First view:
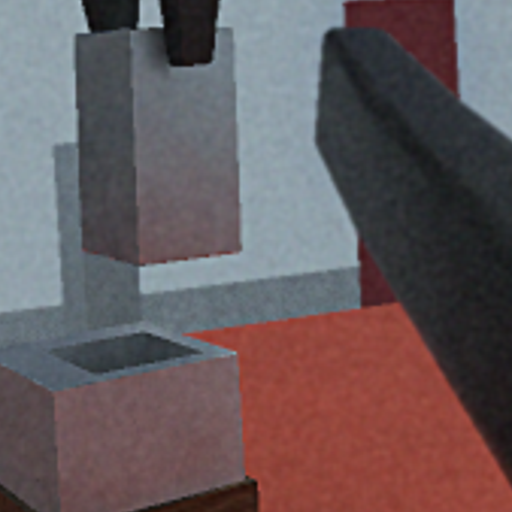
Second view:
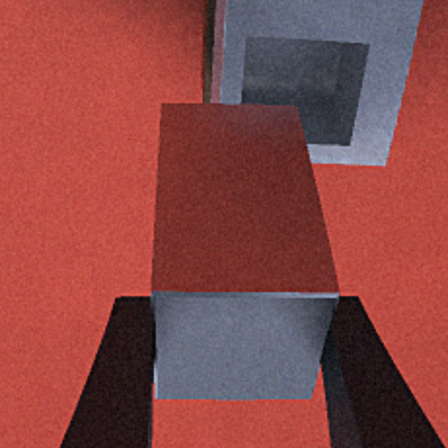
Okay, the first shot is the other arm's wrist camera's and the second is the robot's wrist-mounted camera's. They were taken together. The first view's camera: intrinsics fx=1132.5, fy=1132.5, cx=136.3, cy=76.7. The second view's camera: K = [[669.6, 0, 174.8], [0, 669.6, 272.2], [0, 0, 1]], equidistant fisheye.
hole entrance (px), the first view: (121, 351)
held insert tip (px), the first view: (160, 252)
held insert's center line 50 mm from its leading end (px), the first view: (152, 48)
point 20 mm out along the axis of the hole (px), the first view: (117, 275)
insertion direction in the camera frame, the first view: [0.06, 1.00, 0.00]
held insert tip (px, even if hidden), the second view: (226, 157)
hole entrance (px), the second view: (301, 93)
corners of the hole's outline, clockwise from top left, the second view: (246, 36), (370, 43), (350, 146), (237, 141)
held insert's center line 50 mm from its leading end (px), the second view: (238, 332)
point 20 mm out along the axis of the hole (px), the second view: (314, 135)
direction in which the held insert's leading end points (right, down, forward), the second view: [0.01, -0.72, 0.70]
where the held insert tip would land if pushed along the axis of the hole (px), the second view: (219, 94)
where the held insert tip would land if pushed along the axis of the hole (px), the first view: (167, 366)

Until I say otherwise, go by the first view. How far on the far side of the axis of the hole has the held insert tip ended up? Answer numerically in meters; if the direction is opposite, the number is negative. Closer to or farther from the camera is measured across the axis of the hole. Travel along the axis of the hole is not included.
-0.0181

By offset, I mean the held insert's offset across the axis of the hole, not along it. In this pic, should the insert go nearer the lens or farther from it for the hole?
Farther

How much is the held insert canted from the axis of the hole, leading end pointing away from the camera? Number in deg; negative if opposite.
0

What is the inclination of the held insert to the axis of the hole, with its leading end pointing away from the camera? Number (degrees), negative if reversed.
0

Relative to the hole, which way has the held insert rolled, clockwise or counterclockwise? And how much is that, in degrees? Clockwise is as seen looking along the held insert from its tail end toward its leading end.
counterclockwise, 1 deg

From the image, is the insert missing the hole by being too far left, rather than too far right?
No

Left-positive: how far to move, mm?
11.3 mm

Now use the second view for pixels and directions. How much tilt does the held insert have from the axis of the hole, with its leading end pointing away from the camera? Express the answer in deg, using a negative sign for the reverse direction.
-1
